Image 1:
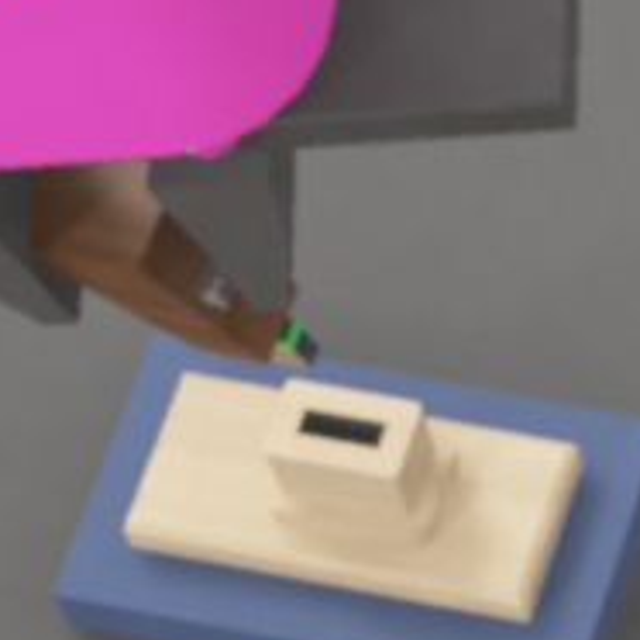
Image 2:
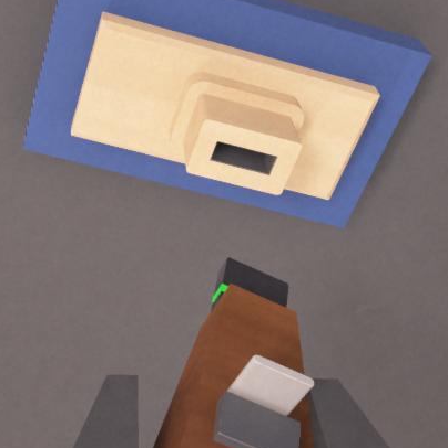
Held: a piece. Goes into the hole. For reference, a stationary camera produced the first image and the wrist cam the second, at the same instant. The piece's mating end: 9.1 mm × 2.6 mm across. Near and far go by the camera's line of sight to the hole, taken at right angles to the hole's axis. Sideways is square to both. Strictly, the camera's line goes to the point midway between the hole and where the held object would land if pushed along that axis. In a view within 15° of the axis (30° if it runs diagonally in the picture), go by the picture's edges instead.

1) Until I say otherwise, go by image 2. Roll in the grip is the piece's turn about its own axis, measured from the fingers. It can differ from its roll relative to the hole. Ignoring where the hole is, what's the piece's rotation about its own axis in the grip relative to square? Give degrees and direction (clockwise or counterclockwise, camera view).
21° clockwise
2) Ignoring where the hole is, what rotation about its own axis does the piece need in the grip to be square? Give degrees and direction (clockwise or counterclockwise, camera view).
21° counterclockwise
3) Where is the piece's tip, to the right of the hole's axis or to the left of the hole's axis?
Left
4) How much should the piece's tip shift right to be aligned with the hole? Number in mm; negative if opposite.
2.5
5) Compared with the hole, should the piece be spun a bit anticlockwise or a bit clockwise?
anticlockwise
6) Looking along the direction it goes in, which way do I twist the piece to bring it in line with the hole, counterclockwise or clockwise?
Twist it 6° counterclockwise.
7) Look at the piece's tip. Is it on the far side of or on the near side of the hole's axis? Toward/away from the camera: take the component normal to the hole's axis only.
Far side
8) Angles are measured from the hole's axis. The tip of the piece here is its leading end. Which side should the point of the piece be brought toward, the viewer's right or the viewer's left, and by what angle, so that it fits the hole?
The viewer's left, 13°
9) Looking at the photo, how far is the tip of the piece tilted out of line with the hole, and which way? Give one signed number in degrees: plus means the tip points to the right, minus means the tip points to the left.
13°
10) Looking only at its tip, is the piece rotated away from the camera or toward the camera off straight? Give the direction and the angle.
Toward the camera, 2°
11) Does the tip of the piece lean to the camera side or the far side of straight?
It leans to the camera side, by 2°.
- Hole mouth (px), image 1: (341, 428)
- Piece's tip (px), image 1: (281, 351)
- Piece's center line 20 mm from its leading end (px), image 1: (202, 277)
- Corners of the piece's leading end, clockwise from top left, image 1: (251, 332), (320, 348), (311, 369), (242, 354)
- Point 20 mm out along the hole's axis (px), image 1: (306, 340)
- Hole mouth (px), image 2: (243, 158)
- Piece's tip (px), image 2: (253, 276)
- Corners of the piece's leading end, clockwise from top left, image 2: (228, 257), (287, 283), (278, 295), (220, 269)
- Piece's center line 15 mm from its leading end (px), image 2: (242, 354)
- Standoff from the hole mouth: 25.6 mm
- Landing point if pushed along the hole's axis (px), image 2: (233, 183)
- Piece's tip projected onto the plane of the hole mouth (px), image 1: (328, 464)
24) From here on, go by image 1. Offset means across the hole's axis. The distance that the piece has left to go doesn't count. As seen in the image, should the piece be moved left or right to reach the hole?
Right
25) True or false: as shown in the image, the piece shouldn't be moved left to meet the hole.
True
